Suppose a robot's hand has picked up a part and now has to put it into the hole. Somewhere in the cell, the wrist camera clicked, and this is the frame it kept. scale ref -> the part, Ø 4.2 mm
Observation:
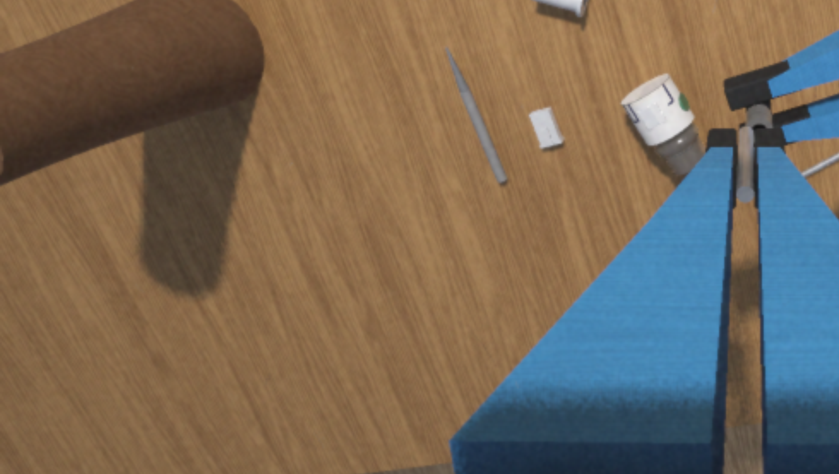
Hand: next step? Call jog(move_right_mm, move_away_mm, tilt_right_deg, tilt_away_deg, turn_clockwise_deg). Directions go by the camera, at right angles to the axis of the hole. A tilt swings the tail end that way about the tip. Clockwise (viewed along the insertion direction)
jog(3.7, 0.8, 0, 0, 0)

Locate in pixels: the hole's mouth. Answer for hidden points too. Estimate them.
[759, 131]

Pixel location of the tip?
[746, 133]

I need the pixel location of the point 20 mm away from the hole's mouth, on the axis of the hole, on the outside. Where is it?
[760, 158]

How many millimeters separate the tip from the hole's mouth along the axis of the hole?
4 mm

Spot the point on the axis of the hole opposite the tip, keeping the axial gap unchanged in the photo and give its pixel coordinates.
[759, 135]

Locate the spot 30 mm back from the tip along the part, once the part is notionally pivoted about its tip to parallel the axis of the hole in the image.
[745, 176]

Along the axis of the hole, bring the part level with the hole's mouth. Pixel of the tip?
[746, 128]
